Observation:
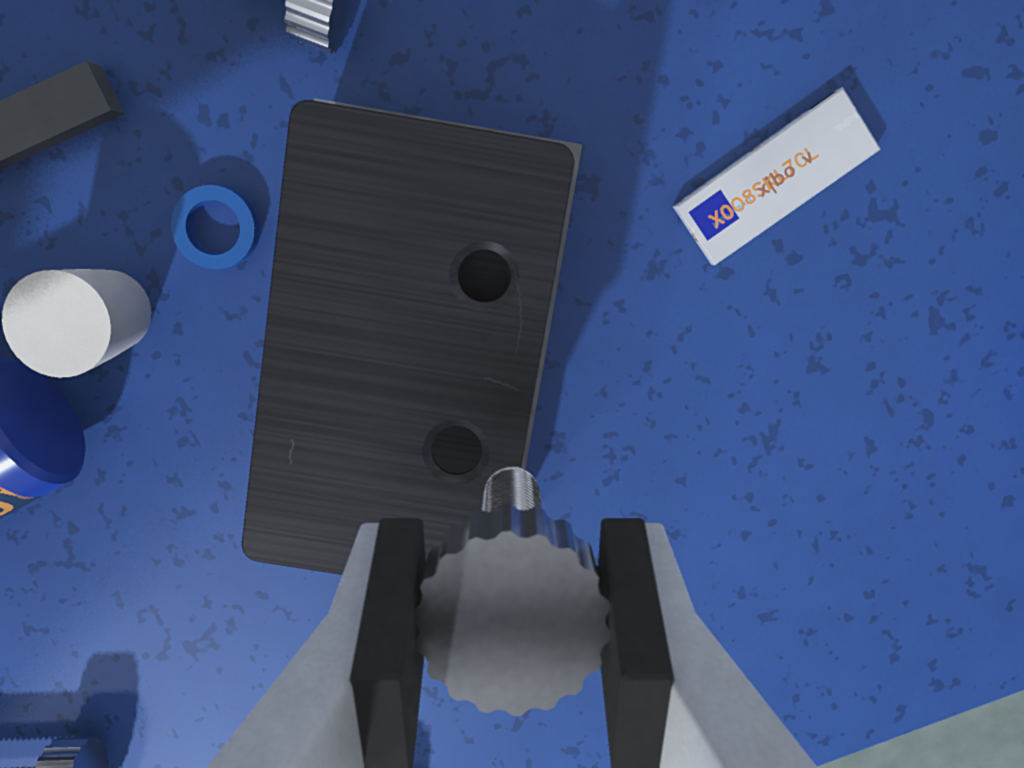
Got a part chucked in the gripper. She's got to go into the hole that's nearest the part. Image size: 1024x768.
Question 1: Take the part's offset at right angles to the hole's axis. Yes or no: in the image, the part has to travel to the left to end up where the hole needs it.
Yes
